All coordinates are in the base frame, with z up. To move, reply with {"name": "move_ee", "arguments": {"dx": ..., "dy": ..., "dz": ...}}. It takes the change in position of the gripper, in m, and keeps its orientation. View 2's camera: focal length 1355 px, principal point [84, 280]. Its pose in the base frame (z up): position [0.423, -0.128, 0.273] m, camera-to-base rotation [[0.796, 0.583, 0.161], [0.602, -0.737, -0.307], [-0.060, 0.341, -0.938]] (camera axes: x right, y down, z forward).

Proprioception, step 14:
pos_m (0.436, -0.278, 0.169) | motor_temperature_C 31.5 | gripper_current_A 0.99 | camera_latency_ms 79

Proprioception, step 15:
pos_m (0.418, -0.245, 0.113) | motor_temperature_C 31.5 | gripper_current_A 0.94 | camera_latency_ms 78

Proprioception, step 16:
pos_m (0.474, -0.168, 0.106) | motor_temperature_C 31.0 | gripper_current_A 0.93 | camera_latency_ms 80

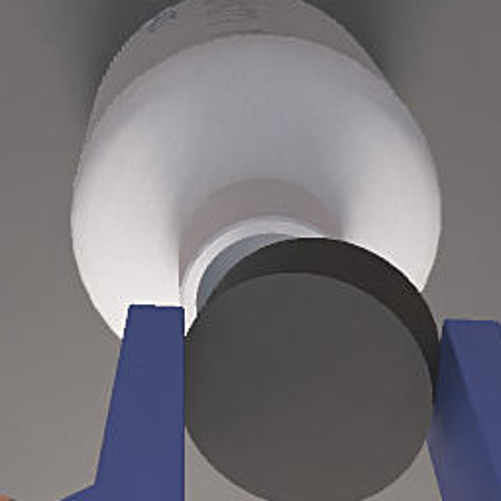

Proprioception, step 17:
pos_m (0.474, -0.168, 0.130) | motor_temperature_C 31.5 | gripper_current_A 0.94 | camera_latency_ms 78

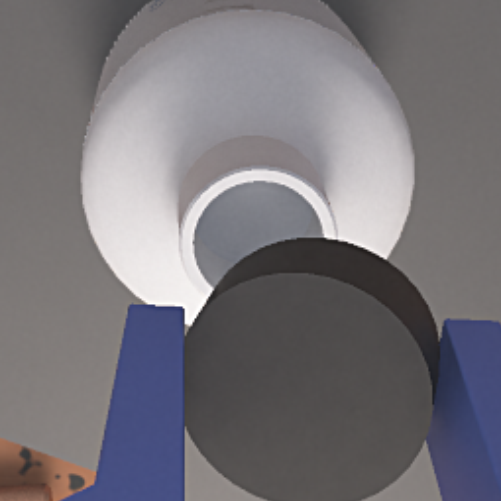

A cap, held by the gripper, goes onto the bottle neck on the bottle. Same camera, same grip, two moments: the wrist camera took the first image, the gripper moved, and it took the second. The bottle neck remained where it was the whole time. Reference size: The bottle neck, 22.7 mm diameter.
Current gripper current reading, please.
0.94 A
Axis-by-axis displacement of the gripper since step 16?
(0.000, 0.000, 0.024)
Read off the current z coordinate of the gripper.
0.130 m
